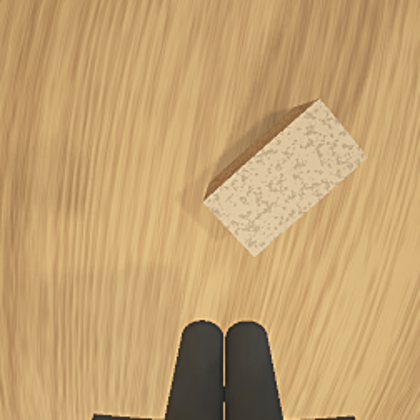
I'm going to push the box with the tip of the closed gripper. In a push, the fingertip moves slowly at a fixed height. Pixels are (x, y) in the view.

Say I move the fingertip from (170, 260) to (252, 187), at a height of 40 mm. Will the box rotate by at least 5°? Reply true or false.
false
